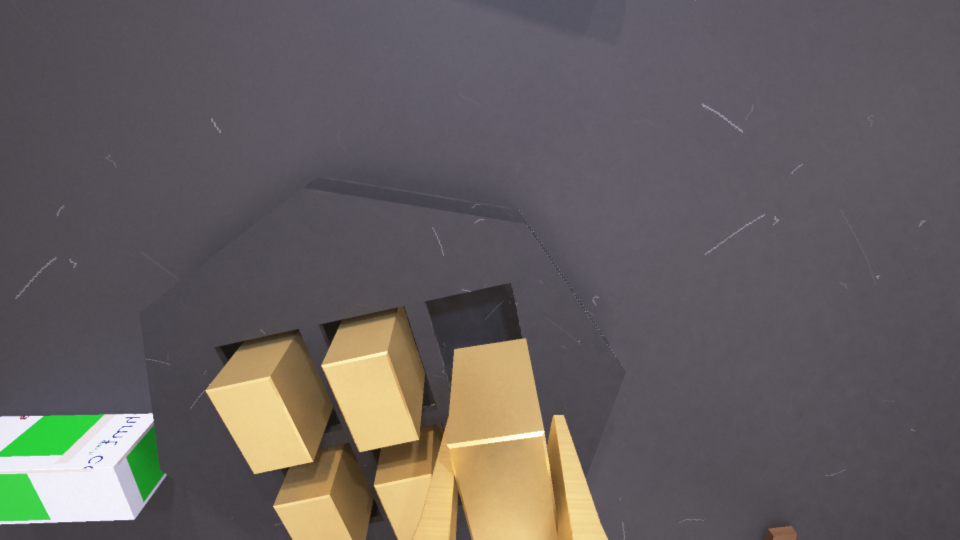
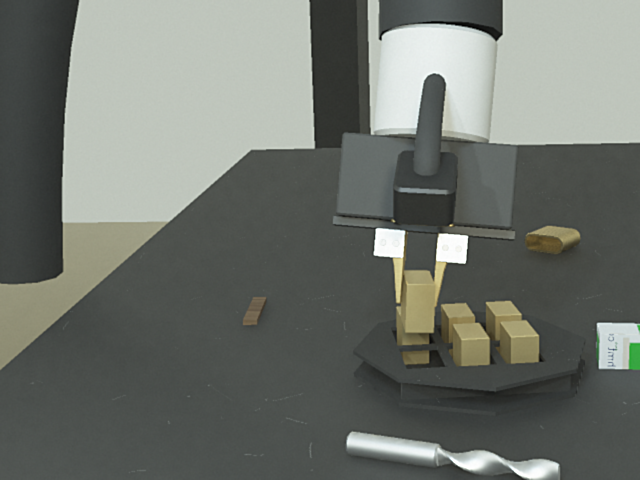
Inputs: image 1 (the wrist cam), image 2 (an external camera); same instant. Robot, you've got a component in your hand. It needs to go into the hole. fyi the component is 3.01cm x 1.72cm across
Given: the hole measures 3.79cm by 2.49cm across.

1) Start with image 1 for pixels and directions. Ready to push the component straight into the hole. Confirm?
Not yet. Tilt the component's tail end 2.8 degrees right, pivoting on its leading end. Turn it 2.2 degrees counterclockwise, as seen from its tail end. Move the component 3 mm left. Then slide it straight in.
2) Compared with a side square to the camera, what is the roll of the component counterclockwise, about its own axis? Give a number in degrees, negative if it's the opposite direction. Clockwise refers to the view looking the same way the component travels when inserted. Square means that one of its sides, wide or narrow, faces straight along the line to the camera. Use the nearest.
5.3
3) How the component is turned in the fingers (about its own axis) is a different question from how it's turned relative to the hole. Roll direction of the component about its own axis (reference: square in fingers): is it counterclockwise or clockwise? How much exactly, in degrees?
Counterclockwise, 10.4 degrees
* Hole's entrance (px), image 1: (481, 347)
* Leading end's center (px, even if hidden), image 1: (499, 393)
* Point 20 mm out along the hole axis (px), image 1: (486, 392)
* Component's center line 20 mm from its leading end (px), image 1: (504, 455)
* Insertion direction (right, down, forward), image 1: [-0.06, -0.40, 0.92]
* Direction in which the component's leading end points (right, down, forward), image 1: [-0.01, -0.39, 0.92]
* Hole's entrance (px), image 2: (422, 357)
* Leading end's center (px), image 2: (416, 325)
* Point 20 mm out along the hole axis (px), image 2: (422, 326)
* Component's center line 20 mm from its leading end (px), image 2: (417, 294)
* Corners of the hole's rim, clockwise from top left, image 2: (398, 348), (437, 346), (447, 366), (406, 369)
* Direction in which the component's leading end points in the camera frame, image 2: [-0.02, 0.97, 0.25]
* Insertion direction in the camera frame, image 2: [0.03, 0.97, 0.23]
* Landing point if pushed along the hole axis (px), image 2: (417, 357)
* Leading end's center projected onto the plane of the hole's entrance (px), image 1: (492, 346)
